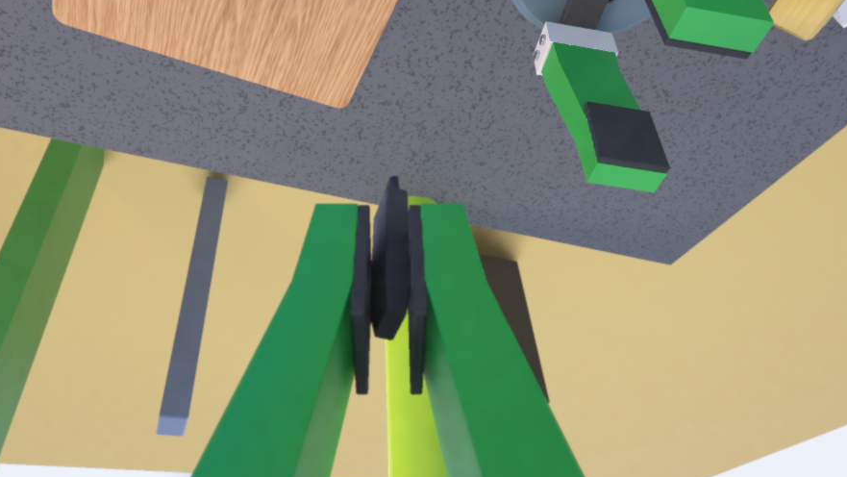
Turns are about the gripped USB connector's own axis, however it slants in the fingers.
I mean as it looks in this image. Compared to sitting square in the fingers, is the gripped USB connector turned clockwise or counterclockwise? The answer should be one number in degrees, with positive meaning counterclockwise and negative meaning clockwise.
-19
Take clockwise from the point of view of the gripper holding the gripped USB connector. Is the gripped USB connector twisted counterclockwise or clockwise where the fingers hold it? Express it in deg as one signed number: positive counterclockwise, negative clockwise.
-19
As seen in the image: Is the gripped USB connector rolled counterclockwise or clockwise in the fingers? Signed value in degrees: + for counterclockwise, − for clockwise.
-19
